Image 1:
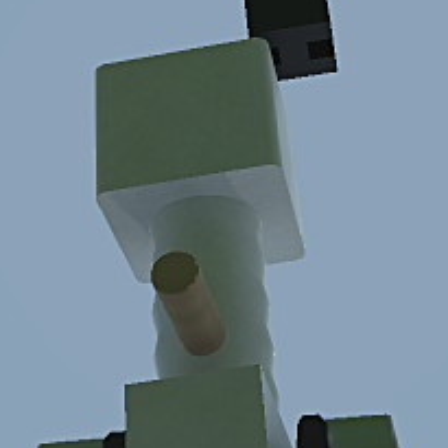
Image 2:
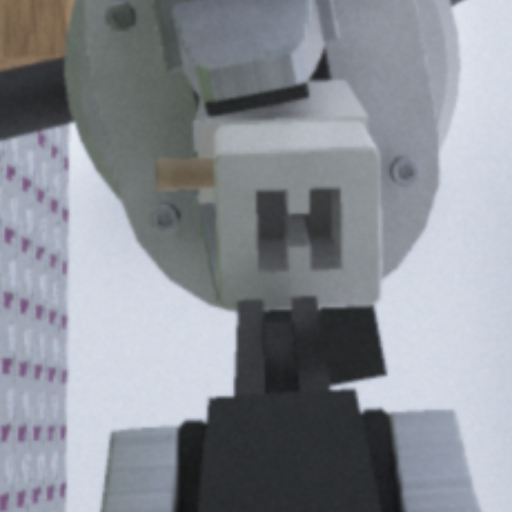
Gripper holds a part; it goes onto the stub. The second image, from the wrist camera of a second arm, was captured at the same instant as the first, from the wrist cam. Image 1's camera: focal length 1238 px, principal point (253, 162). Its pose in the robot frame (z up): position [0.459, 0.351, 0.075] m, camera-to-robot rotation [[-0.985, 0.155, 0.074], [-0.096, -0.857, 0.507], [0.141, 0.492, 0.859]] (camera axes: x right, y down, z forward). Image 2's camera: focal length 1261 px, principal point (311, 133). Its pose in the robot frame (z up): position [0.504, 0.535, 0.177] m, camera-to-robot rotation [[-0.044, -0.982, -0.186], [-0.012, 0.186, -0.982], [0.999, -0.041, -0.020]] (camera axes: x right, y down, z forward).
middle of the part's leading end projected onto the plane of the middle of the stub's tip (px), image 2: (300, 235)
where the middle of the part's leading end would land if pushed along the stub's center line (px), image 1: (195, 86)
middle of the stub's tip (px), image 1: (294, 53)
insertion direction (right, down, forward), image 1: [-0.09, -0.83, 0.55]
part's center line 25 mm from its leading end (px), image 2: (287, 174)
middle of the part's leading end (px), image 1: (196, 102)
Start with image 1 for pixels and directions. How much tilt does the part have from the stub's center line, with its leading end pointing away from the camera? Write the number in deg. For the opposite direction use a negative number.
1
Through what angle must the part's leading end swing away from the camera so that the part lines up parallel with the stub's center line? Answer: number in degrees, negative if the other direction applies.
-1
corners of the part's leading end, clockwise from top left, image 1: (91, 64), (266, 33), (292, 136), (135, 163)
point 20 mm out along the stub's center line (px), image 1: (319, 237)
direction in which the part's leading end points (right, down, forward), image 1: [-0.08, -0.82, 0.57]
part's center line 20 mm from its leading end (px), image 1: (209, 285)
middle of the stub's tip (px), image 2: (279, 335)
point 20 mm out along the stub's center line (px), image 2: (275, 275)
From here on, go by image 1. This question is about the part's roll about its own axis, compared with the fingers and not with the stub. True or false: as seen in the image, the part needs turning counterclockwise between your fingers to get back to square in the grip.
False
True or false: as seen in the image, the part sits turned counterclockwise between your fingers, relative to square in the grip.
True
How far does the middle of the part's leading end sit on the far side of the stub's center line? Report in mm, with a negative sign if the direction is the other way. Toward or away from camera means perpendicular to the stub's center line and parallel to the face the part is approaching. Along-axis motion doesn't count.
3.4
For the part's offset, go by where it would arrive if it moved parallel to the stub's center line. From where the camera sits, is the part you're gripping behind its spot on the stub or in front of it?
Behind
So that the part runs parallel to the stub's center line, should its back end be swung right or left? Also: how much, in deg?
0°
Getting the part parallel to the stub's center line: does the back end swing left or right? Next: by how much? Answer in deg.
0°
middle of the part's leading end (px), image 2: (299, 230)
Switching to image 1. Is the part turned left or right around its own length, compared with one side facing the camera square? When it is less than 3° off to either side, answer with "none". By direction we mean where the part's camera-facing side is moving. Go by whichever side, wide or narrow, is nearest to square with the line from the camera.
left
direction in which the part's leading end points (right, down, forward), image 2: [0.07, 0.19, -0.98]
